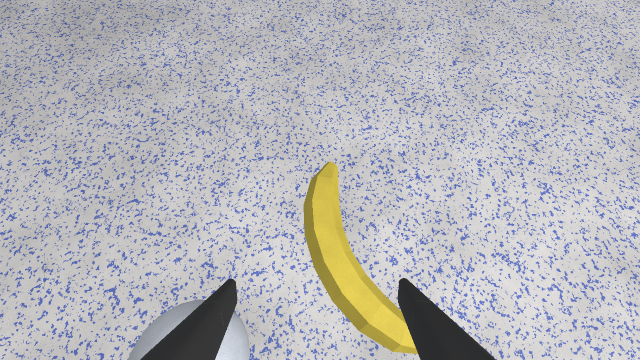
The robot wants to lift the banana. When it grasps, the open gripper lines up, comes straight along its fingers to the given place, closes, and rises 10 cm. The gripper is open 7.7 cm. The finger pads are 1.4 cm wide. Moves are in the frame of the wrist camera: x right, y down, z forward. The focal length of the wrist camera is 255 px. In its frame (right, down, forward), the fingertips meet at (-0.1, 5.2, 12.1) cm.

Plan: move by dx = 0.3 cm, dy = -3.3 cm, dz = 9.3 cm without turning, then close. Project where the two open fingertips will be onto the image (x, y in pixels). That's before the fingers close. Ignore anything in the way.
(276, 203) and (367, 203)

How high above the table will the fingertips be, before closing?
1.1 cm

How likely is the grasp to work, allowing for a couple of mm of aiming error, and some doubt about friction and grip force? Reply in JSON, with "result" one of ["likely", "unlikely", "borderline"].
{"result": "likely"}

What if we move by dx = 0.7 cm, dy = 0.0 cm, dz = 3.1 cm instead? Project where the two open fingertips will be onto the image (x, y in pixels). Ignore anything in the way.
(265, 267) and (394, 267)

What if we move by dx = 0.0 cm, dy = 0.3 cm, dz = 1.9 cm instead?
(247, 280) and (387, 280)

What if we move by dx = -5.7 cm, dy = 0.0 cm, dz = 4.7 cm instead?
(173, 259) and (291, 259)

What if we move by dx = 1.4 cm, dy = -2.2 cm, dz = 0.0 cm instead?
(267, 244) and (428, 243)
